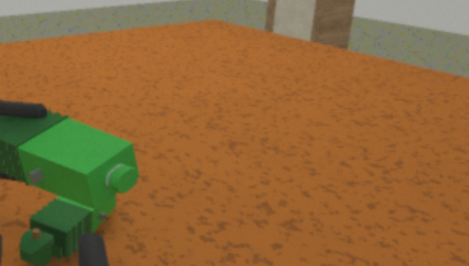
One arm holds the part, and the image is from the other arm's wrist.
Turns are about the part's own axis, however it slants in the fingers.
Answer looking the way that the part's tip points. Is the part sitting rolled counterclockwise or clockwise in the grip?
Clockwise
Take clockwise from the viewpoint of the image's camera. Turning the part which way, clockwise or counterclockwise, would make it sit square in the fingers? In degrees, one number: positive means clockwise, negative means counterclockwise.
19
